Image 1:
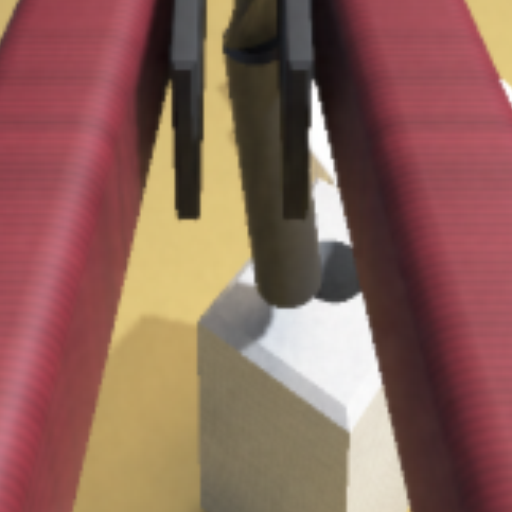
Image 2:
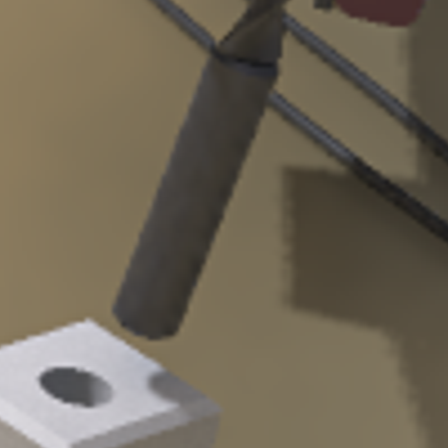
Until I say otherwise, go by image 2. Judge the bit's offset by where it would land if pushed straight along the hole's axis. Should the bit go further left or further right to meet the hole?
left
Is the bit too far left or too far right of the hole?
right
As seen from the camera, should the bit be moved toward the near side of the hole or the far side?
near
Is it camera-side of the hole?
No.
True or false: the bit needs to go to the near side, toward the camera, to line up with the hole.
True
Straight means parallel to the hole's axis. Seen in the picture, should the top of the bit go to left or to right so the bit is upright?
left
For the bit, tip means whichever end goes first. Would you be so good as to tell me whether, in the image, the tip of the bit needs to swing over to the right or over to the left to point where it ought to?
It needs to swing 6° over to the right.
